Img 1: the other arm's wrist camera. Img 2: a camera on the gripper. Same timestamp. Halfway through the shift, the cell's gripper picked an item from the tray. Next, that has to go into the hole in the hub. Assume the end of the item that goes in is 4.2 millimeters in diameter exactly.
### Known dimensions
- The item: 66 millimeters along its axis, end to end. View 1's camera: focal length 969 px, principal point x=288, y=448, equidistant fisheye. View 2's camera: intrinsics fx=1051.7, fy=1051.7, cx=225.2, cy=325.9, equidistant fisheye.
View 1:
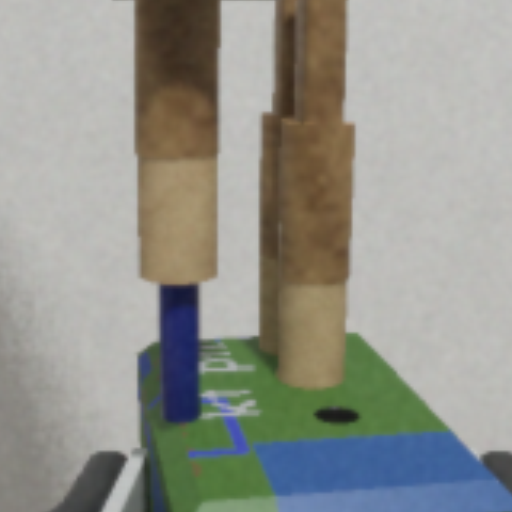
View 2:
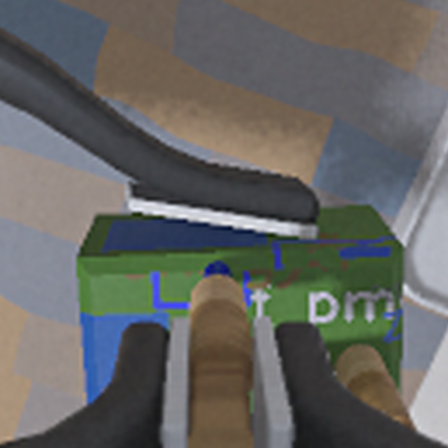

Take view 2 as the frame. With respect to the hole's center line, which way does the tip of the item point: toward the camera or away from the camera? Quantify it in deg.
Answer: 0°

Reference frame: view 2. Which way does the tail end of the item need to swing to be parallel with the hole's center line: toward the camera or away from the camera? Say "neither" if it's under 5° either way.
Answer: neither

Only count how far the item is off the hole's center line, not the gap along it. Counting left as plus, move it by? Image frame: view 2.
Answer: 2 mm

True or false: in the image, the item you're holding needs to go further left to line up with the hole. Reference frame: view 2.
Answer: True

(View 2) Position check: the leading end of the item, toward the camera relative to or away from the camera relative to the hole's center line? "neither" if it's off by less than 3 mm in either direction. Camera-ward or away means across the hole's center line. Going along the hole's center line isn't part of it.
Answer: Toward

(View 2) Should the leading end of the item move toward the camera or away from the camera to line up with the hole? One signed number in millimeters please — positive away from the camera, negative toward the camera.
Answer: 16
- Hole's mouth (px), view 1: x=337, y=415
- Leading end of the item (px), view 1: x=181, y=416
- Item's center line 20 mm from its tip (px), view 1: x=177, y=228
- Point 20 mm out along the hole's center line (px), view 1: x=344, y=230
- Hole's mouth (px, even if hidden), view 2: x=208, y=373
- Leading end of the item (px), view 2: x=217, y=273
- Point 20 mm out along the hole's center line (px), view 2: x=209, y=422
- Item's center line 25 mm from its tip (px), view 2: x=218, y=322
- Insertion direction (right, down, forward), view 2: [-0.02, -0.31, 0.95]
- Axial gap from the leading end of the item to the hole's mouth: 0 mm
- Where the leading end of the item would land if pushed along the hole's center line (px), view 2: x=217, y=273
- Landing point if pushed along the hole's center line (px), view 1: x=181, y=417

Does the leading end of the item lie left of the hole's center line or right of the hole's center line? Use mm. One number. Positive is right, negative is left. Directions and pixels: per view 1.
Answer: -17

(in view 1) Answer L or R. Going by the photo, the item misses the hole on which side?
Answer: L
